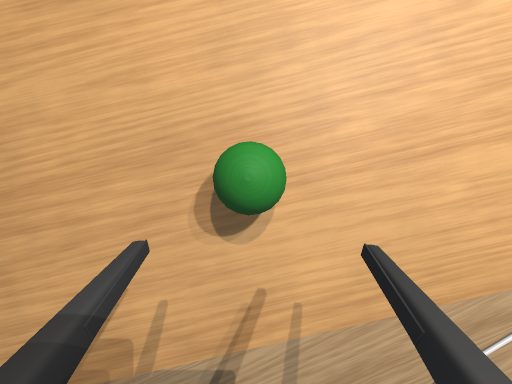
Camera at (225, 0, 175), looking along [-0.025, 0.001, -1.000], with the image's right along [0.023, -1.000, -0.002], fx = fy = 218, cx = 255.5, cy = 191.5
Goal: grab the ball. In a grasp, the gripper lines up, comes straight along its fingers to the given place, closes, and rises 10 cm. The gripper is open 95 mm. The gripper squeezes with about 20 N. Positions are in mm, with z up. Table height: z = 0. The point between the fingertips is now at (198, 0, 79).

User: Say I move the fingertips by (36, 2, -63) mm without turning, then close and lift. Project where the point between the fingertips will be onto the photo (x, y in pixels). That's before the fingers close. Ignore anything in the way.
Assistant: (253, 173)

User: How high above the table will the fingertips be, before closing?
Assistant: 16 mm

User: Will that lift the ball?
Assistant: Yes
